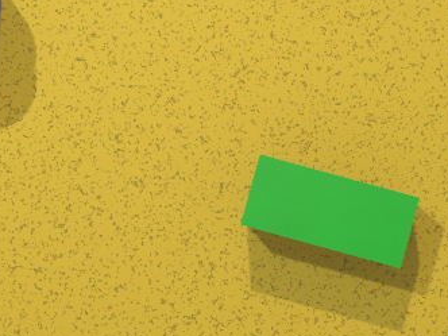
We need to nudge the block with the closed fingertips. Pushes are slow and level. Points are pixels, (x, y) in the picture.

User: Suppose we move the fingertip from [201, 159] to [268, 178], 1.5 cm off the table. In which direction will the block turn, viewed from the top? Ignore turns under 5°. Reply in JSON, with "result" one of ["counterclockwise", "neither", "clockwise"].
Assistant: {"result": "neither"}
